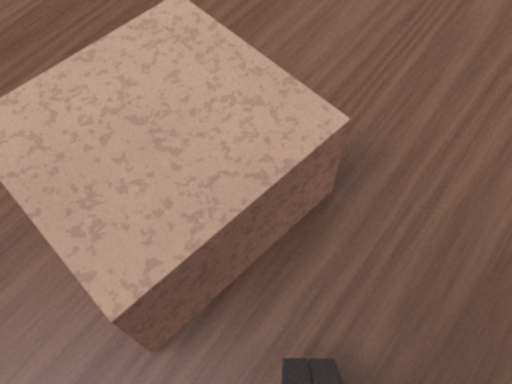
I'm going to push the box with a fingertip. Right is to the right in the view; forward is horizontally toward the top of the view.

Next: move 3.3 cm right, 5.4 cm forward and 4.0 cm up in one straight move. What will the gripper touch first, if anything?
Nothing

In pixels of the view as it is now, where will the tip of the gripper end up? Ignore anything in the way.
(458, 92)

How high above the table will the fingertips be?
5.2 cm
